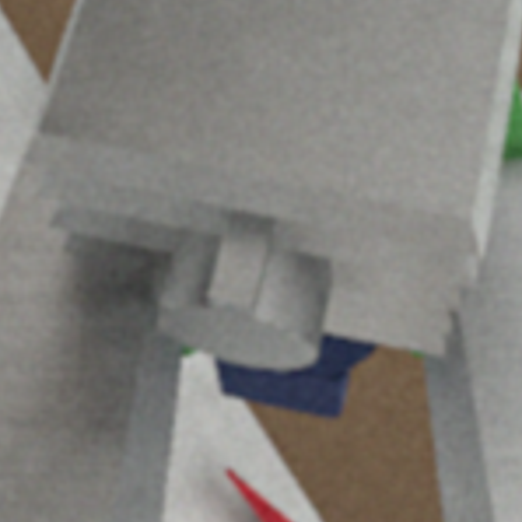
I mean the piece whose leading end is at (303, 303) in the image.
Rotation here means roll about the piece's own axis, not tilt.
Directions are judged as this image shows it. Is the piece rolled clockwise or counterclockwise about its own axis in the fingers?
Clockwise
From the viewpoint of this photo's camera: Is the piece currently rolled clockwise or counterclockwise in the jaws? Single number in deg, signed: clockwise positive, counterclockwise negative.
13
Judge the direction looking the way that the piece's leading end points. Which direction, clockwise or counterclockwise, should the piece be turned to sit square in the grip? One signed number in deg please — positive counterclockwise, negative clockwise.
13
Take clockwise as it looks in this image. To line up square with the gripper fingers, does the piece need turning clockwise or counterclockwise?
Counterclockwise
